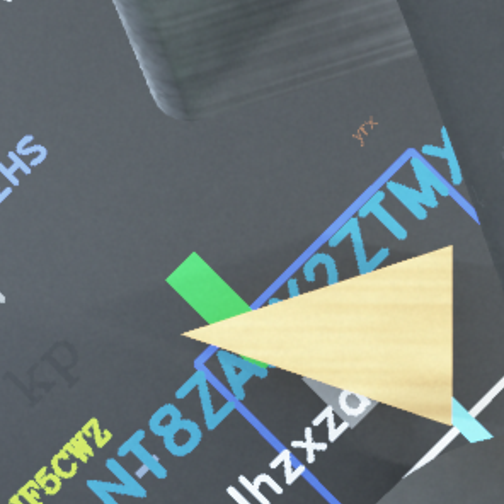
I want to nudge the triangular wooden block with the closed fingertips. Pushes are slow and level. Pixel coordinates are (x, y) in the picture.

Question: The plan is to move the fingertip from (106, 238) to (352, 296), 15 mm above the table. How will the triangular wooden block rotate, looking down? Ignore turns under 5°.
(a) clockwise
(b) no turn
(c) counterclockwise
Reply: b
